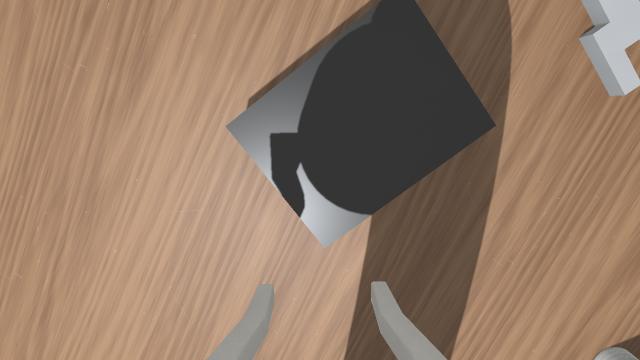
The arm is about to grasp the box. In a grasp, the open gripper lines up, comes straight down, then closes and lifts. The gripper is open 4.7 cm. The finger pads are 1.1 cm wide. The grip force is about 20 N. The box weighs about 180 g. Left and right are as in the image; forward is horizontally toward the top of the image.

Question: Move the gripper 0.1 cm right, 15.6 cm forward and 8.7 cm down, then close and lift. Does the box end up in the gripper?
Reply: No
